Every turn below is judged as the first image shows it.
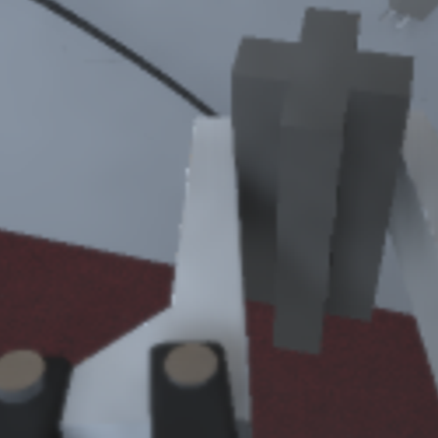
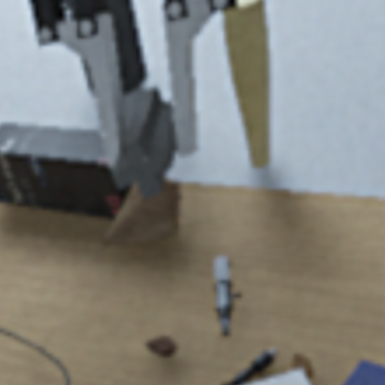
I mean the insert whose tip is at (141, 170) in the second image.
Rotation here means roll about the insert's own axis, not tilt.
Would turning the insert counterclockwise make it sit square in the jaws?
Yes

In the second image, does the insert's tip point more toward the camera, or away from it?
Toward
